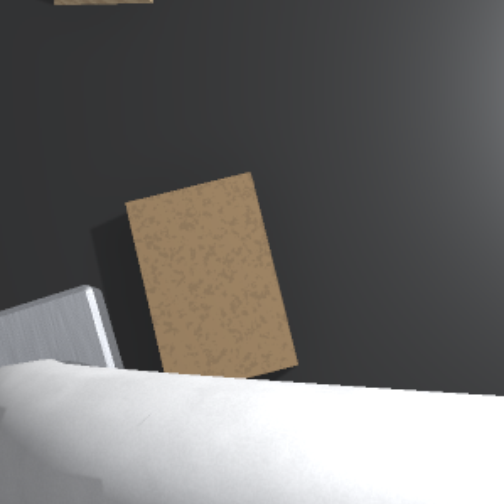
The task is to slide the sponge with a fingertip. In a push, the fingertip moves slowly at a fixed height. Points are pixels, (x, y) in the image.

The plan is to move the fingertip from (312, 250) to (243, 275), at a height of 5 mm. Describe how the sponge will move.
It slides along with almost no turn.
